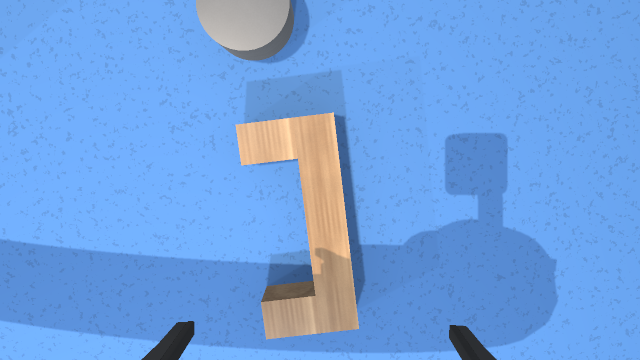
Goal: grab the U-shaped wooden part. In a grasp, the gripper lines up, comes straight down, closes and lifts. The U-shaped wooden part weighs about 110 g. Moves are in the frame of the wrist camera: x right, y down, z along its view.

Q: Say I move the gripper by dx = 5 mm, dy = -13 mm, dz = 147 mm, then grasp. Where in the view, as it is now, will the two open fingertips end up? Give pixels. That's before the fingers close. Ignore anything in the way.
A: [265, 233] and [392, 235]

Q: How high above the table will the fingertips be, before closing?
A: 38 mm

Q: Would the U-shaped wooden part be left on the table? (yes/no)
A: yes

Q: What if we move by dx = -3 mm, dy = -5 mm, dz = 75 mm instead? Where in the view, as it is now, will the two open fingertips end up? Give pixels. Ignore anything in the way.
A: [231, 267] and [399, 269]

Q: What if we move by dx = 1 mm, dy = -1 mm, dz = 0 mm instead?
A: [198, 323] and [452, 326]
